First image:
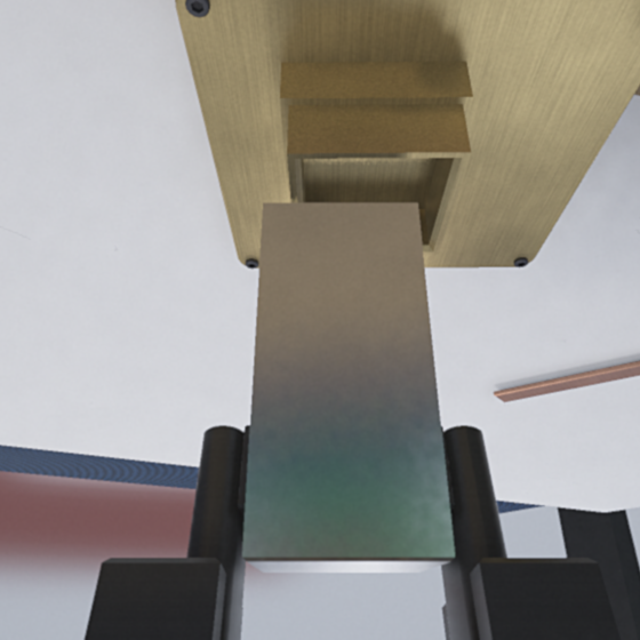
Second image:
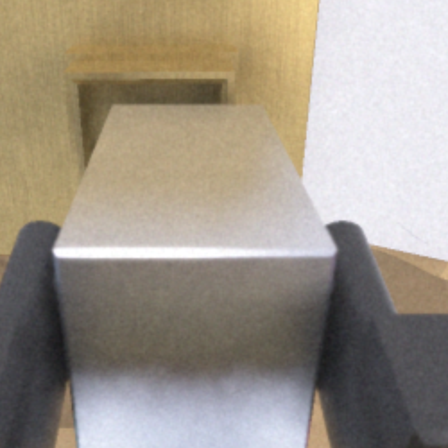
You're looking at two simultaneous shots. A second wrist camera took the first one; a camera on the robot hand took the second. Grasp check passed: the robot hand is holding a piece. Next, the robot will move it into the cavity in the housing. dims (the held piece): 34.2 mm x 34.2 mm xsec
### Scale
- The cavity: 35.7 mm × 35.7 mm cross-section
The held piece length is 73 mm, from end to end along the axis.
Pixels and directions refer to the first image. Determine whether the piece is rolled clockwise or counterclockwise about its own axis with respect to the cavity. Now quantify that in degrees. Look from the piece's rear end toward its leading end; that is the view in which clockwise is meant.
clockwise, 1 deg

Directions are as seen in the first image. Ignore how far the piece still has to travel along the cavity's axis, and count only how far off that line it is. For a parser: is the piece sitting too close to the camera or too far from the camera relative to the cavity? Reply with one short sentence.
It is too close to the camera.

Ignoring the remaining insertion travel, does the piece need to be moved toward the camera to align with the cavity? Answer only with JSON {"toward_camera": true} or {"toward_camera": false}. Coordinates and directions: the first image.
{"toward_camera": false}

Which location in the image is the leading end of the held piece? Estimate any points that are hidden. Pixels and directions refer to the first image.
[337, 244]

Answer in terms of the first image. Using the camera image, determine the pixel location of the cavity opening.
[371, 210]

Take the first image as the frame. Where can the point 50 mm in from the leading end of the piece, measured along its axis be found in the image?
[341, 445]

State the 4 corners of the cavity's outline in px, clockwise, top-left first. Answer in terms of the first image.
[300, 162], [454, 162], [429, 249], [305, 249]

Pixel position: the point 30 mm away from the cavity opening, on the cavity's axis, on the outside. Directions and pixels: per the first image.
[377, 312]

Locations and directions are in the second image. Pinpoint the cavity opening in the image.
[151, 155]

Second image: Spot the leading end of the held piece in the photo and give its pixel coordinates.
[187, 175]

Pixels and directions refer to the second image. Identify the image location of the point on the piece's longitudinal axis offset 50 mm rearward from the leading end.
[190, 279]

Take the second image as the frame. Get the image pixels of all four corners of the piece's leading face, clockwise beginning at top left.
[115, 107], [259, 107], [250, 236], [122, 236]

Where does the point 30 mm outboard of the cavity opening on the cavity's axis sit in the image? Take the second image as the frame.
[145, 200]

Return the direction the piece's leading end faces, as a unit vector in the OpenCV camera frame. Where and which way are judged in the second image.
[0.00, -0.49, 0.87]

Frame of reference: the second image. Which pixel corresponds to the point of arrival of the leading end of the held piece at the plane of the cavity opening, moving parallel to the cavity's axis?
[186, 160]

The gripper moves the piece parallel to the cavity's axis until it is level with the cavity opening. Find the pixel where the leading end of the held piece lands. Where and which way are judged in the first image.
[337, 207]
